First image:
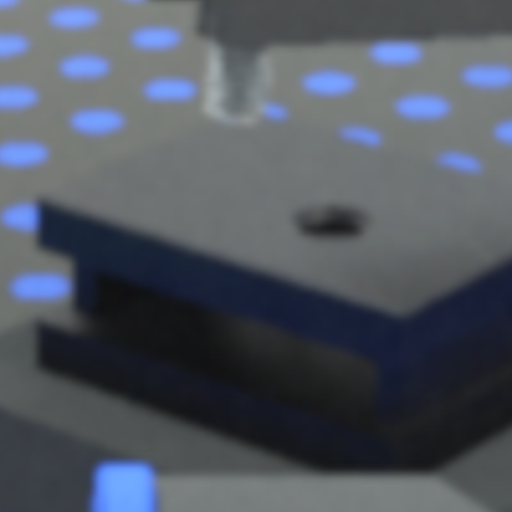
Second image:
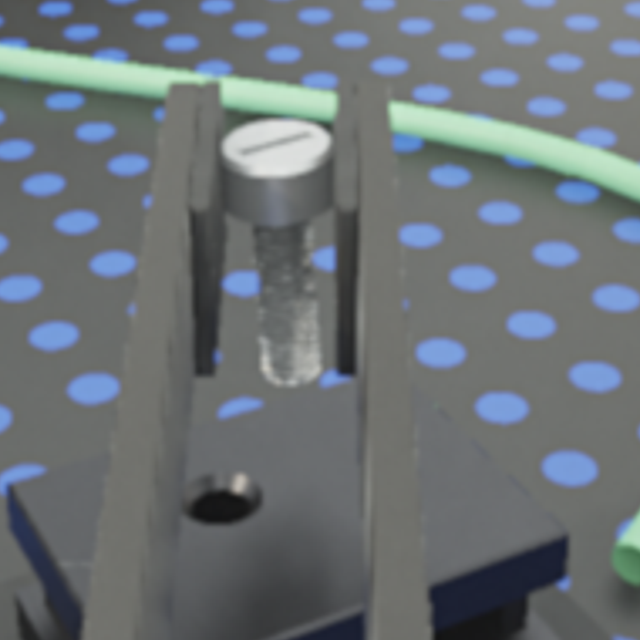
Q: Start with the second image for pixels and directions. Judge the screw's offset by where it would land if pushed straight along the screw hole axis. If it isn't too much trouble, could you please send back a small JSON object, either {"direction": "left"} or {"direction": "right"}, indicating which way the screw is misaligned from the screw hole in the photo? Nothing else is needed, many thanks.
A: {"direction": "right"}
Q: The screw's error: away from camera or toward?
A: Away from the camera.
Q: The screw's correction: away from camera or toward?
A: Toward the camera.
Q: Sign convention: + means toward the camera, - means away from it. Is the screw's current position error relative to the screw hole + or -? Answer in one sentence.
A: The error is -.
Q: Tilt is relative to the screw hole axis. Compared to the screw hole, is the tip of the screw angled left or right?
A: Right.
